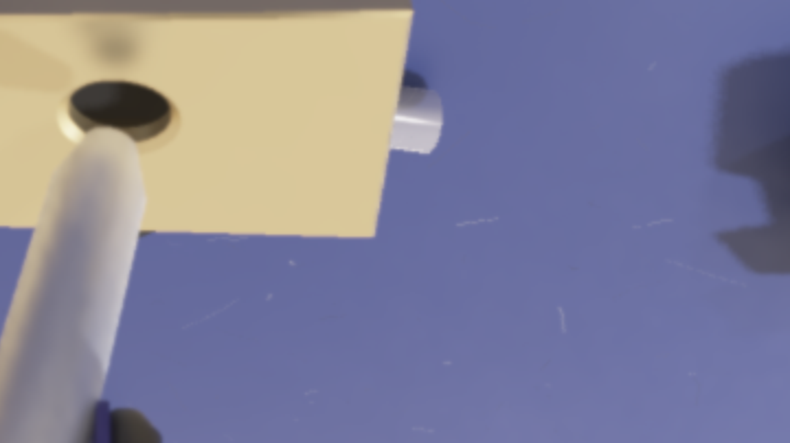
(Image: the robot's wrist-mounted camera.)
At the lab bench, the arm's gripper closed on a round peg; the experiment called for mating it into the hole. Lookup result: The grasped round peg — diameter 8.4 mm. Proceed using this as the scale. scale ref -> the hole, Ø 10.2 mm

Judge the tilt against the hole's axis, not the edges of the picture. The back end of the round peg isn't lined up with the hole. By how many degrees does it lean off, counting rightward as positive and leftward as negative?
-8.4°
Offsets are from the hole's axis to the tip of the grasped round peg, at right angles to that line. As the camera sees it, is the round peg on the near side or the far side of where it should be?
the near side
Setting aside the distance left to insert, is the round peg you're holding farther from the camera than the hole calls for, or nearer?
Nearer
